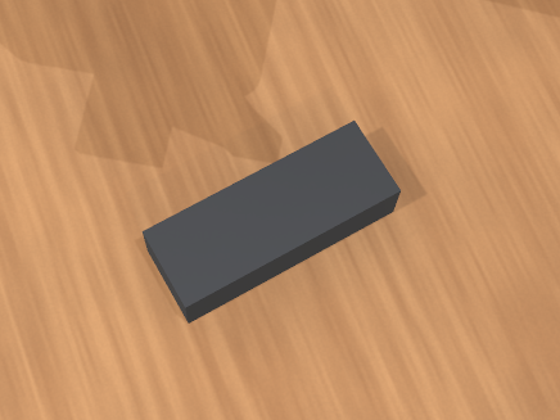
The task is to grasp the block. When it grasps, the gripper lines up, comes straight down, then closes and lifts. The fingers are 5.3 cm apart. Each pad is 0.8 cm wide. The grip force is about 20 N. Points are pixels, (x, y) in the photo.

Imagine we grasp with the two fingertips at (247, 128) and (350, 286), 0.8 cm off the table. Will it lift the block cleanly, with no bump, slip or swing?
Yes.
